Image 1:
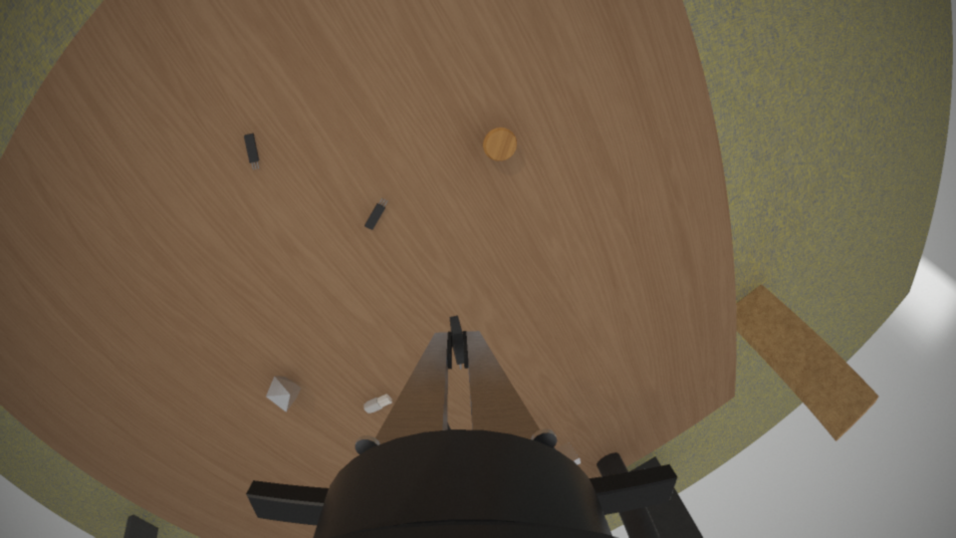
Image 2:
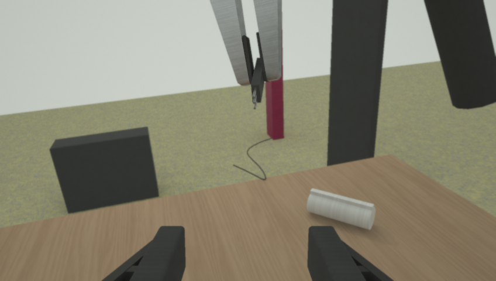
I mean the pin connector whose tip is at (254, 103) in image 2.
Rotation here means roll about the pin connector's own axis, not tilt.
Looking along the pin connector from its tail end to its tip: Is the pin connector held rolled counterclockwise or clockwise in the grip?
counterclockwise
